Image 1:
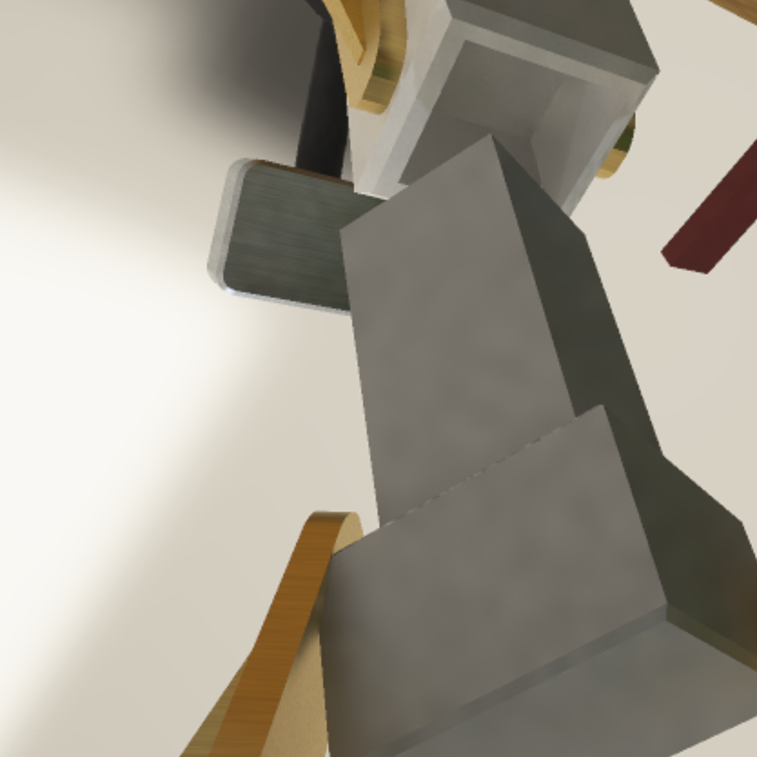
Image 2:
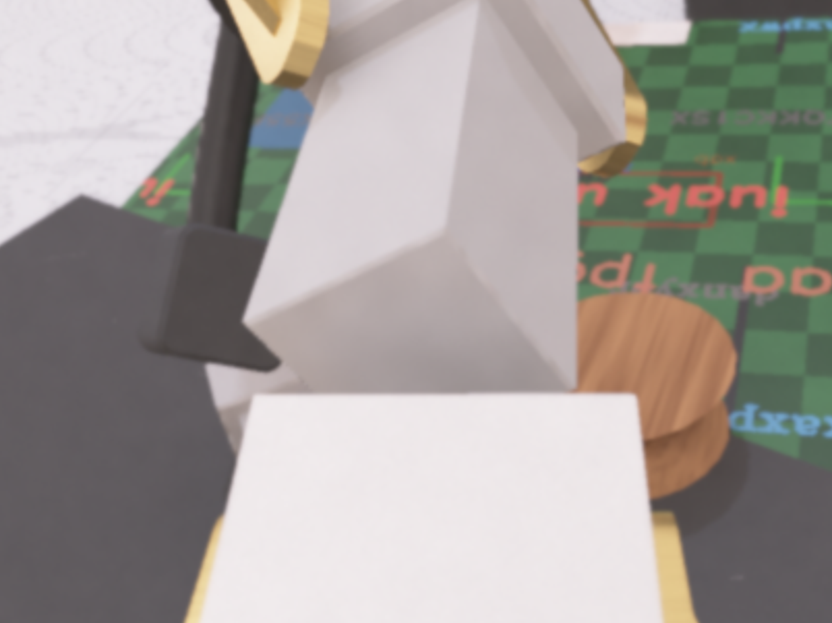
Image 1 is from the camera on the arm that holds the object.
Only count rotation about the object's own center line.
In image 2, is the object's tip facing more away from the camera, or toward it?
toward

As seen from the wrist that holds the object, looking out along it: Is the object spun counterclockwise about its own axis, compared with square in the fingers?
yes
